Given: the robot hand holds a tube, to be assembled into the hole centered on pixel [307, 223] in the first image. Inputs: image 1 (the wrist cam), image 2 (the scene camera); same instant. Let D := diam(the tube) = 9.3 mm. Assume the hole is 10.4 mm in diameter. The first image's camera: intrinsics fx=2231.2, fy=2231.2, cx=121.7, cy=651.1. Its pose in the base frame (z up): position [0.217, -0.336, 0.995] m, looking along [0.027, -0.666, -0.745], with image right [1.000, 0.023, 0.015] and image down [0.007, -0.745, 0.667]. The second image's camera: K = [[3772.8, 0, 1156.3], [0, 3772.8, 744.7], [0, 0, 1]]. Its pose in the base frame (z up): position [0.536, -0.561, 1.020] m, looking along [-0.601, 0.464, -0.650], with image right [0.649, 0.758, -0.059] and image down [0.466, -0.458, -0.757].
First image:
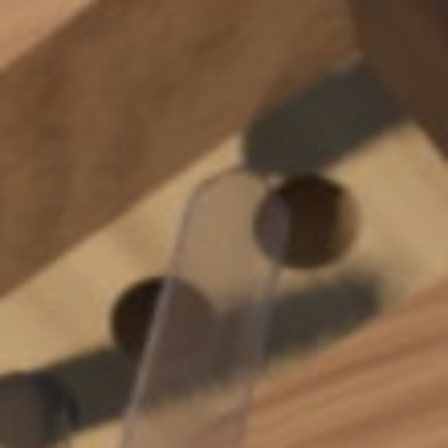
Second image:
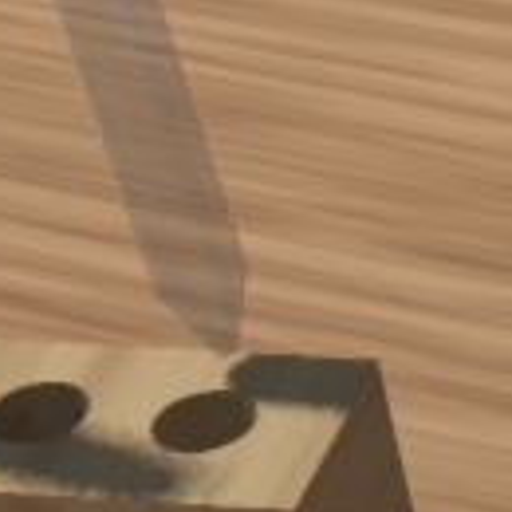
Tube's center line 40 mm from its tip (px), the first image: (186, 423)
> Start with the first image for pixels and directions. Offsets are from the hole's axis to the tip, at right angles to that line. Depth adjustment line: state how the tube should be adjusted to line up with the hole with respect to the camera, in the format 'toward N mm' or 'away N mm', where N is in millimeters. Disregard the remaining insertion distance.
away 7.5 mm
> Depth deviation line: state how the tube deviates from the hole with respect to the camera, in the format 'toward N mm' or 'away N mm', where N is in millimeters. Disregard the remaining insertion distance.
toward 7.5 mm
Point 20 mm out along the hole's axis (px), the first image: (324, 342)
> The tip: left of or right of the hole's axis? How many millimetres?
Left, 4.9 mm
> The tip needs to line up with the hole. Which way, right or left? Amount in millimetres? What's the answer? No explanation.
Right, 4.9 mm
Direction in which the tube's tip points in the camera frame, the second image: [0.17, 0.83, 0.53]
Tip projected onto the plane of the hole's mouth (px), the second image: (230, 368)
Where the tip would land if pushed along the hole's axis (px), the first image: (246, 162)
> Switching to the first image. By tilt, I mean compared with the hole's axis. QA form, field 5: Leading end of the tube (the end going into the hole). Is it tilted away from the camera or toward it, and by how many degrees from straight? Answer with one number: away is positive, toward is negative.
2°
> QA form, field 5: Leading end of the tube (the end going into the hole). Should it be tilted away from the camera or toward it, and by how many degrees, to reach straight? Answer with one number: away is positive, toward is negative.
-2°
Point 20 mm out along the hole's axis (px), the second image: (156, 248)
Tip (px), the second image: (226, 352)
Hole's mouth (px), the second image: (204, 421)
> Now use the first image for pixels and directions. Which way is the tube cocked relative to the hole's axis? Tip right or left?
Right
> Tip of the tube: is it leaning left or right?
Right.
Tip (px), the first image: (247, 172)
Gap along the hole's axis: 1.9 mm
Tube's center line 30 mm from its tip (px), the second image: (130, 72)
